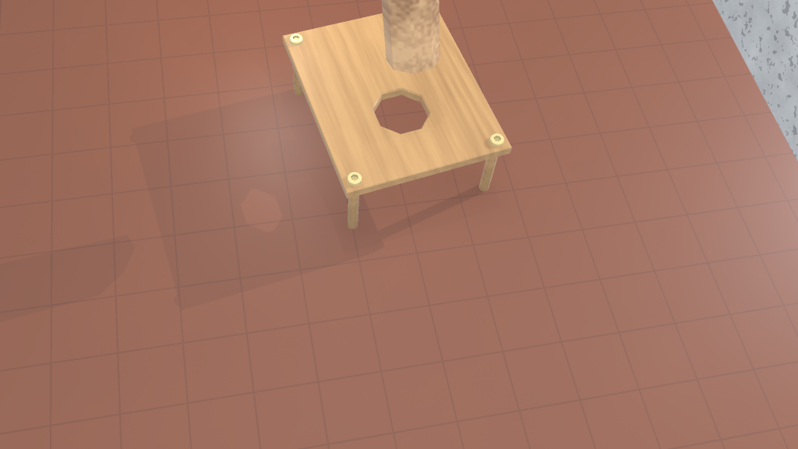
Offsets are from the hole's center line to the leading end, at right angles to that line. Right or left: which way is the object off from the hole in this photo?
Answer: It's off to the right.

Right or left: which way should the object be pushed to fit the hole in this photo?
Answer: It should be pushed to the left.

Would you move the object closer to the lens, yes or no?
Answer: Yes

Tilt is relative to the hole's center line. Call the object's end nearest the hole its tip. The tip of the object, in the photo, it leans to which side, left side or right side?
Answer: right

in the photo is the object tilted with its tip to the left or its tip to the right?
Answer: right

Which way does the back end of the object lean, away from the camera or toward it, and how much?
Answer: Away from the camera, 16 degrees.

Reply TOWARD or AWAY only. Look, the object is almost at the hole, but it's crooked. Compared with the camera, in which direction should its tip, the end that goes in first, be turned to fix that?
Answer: AWAY
